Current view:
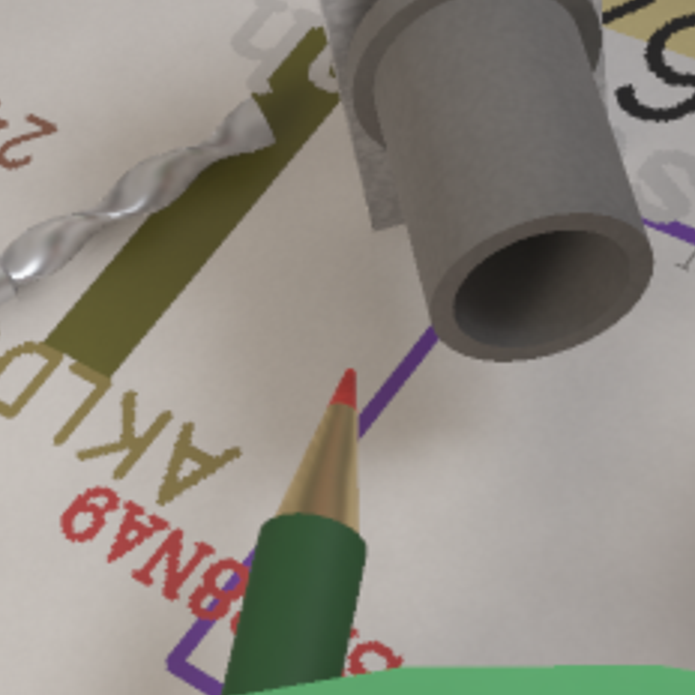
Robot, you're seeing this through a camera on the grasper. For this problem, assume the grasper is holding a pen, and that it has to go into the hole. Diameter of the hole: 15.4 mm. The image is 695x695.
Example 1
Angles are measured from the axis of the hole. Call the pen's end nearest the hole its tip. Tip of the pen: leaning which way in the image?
Right
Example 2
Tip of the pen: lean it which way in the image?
Left
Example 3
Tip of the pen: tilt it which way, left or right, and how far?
20° to the left
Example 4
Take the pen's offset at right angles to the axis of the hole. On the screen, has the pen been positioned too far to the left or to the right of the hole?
It has been positioned too far to the left.
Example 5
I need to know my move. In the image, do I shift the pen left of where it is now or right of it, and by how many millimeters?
Right of it, 17.7 mm
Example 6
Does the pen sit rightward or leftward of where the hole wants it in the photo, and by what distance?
Leftward, 17.7 mm
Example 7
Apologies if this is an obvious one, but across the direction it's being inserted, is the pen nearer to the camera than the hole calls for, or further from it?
further
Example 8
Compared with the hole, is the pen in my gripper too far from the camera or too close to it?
It's too far from the camera.
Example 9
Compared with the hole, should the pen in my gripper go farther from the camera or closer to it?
It should go closer to the camera.
